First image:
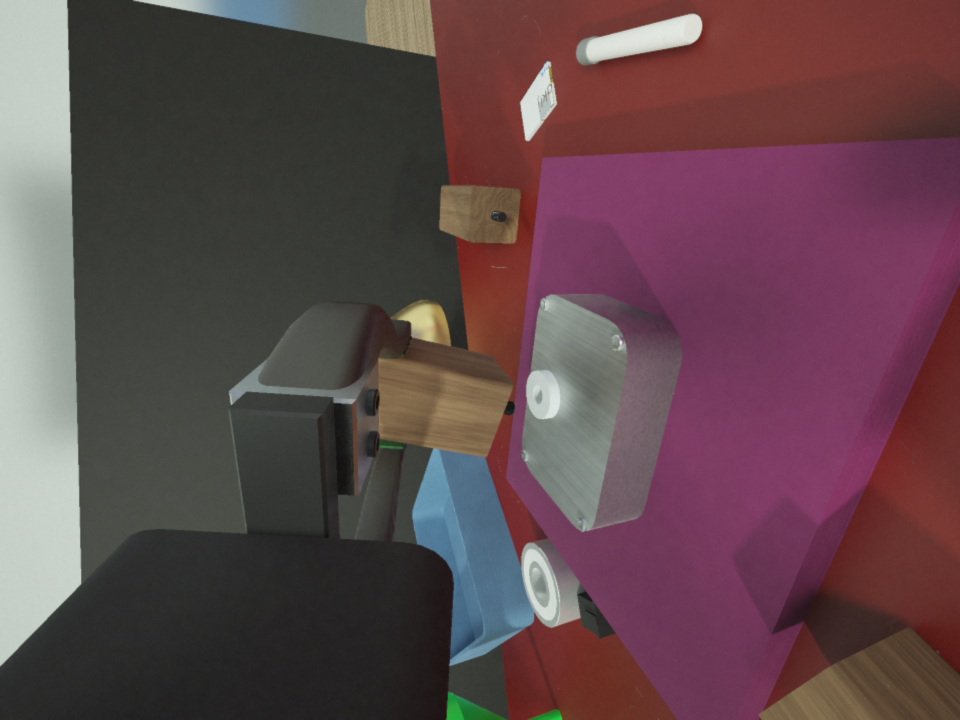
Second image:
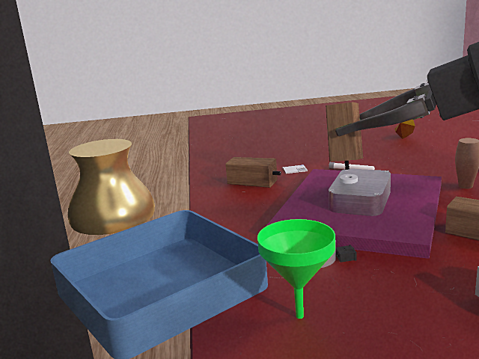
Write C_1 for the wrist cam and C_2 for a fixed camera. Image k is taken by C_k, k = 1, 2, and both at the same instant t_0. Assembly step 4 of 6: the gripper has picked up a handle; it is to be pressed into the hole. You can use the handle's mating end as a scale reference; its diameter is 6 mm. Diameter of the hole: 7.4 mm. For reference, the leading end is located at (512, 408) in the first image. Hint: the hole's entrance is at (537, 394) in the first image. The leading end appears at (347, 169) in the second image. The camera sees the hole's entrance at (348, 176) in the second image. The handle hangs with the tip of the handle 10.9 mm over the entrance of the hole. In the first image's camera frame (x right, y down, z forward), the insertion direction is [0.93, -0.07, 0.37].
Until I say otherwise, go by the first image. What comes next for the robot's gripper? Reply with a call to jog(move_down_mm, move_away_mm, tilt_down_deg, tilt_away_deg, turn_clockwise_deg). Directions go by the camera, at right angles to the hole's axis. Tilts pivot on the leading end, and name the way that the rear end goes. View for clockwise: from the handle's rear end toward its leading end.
jog(-4.5, -2.9, 17, 1, 0)
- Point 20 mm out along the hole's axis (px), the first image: (493, 399)
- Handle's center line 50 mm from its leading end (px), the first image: (394, 384)
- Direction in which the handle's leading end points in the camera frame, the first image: [0.92, 0.22, 0.34]
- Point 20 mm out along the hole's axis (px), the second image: (348, 160)
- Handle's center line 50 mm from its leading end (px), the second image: (343, 125)
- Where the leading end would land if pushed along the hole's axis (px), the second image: (347, 178)
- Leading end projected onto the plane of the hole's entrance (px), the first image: (535, 406)
